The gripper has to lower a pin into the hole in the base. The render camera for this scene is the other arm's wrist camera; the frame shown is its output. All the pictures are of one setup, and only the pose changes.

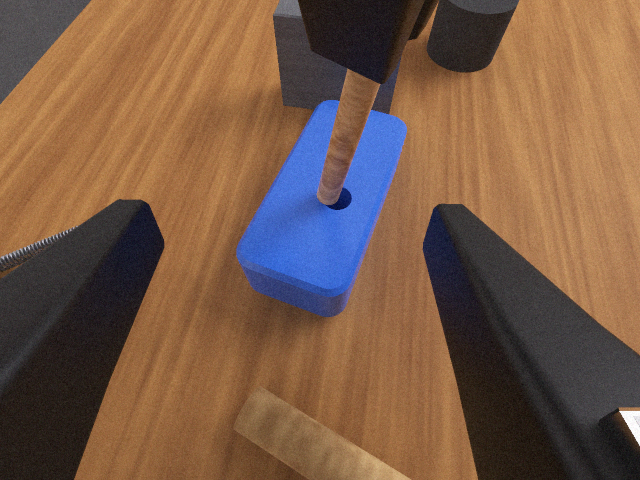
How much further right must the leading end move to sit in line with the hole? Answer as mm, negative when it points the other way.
3.1
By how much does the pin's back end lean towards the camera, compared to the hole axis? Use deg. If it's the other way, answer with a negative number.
5
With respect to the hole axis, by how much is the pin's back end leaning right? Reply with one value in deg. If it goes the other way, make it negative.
8

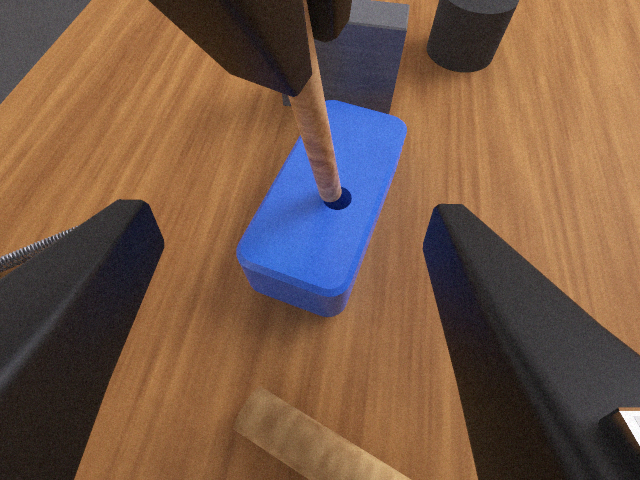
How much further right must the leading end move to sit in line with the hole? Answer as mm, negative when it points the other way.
2.2
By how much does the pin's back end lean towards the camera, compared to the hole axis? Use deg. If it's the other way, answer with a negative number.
9
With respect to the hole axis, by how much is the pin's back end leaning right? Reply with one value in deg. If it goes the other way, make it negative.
-8
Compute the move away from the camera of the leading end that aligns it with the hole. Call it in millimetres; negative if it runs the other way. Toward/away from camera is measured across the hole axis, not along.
-0.8

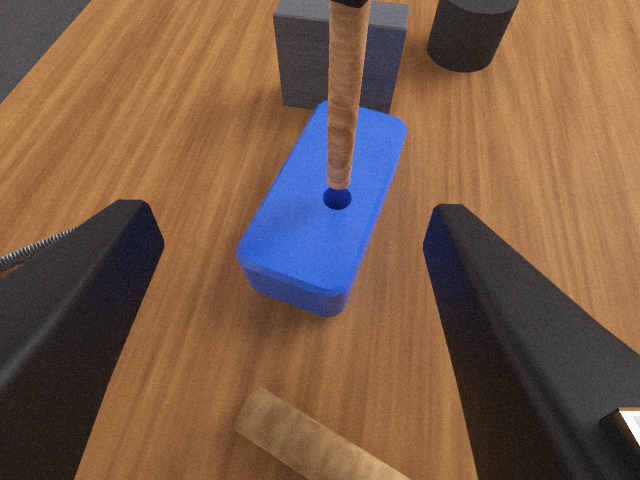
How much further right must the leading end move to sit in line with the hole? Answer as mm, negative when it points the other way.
0.0
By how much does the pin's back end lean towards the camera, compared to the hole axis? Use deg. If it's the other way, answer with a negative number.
0
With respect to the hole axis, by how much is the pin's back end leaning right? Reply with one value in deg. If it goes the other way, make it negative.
0
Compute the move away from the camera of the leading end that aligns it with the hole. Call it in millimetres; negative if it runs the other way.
0.0

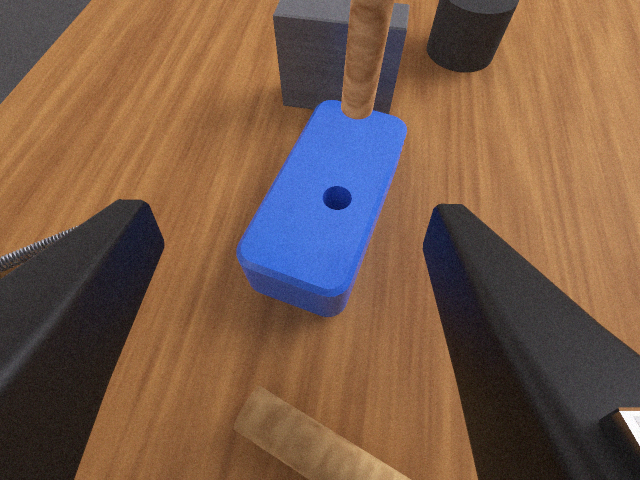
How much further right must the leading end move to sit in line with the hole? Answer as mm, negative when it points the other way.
-3.1
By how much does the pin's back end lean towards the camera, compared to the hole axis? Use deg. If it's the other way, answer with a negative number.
2
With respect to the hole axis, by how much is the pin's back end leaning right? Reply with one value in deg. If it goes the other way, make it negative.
2
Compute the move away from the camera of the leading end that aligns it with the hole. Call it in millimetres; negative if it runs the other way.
2.4

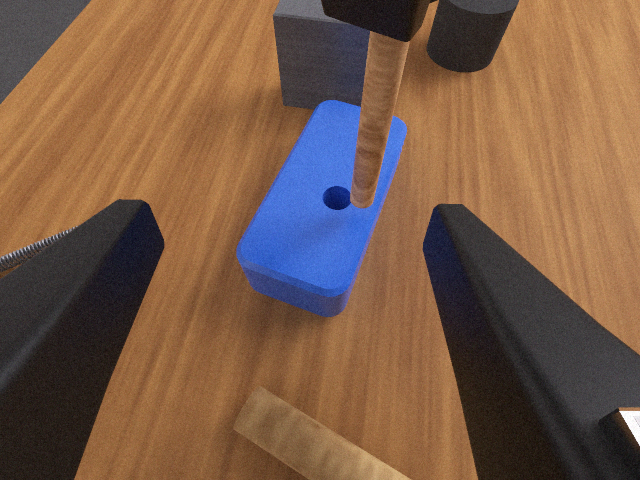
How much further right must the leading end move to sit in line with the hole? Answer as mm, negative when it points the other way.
-7.6
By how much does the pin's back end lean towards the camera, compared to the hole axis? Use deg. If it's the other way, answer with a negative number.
0
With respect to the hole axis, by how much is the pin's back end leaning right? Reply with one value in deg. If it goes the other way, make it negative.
0
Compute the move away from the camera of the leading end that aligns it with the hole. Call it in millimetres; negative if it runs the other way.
4.4

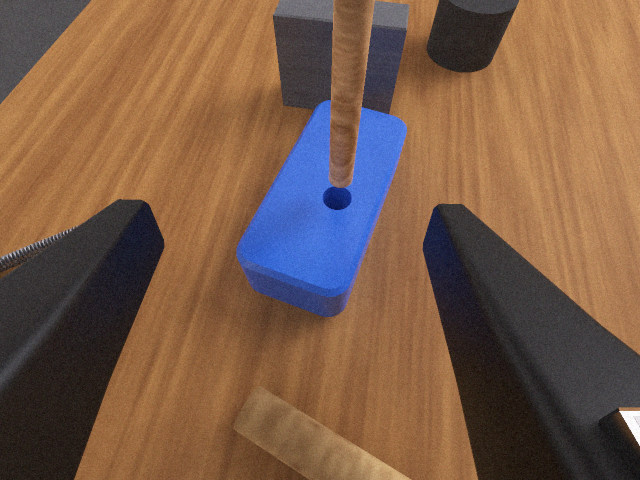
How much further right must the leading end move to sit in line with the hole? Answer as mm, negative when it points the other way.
-0.6
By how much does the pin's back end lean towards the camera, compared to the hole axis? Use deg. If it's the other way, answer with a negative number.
0
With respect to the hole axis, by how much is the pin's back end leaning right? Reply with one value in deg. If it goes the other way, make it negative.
0
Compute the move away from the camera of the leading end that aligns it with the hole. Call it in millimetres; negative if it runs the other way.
0.3
